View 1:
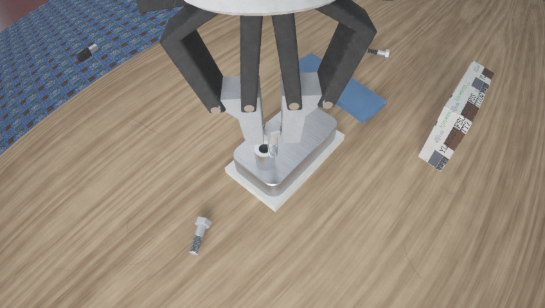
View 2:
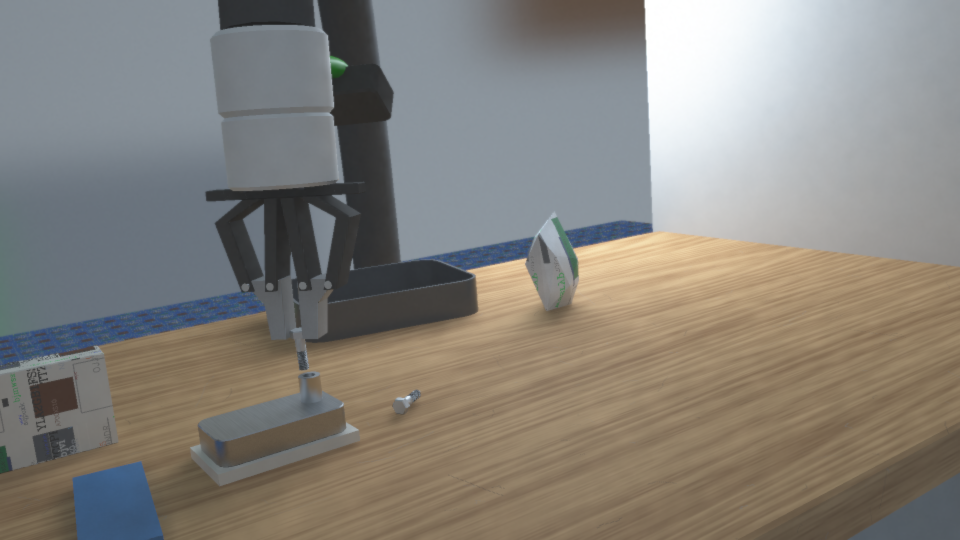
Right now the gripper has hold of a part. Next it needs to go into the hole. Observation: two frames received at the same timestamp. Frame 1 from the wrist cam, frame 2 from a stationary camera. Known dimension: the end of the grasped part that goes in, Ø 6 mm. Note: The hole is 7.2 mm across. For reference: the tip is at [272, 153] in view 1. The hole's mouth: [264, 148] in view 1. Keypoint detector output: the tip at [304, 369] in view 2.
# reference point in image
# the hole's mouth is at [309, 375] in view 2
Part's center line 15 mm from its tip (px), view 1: [272, 137]
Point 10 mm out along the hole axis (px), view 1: [263, 138]
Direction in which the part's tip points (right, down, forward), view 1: [0.01, 0.61, 0.79]
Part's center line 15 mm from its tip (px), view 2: [300, 344]
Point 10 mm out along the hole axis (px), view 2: [307, 358]
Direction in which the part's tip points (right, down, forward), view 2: [0.10, 0.97, 0.20]
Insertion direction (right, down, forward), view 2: [0.07, 0.98, 0.19]
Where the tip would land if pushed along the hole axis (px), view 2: [304, 372]
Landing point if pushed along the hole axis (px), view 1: [273, 155]
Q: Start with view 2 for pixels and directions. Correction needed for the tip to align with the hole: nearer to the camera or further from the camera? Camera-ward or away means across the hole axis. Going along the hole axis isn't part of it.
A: Nearer
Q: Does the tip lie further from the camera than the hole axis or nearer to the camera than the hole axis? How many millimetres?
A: 7.2 mm further
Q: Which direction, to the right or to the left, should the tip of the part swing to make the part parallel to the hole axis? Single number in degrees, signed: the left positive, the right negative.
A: 2
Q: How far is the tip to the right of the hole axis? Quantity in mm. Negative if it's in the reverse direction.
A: -2.3
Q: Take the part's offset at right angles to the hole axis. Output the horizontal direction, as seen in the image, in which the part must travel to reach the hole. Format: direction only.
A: right
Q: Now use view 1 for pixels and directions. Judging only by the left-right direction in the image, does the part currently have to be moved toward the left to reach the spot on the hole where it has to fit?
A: Yes
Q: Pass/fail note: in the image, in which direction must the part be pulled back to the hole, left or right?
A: Left
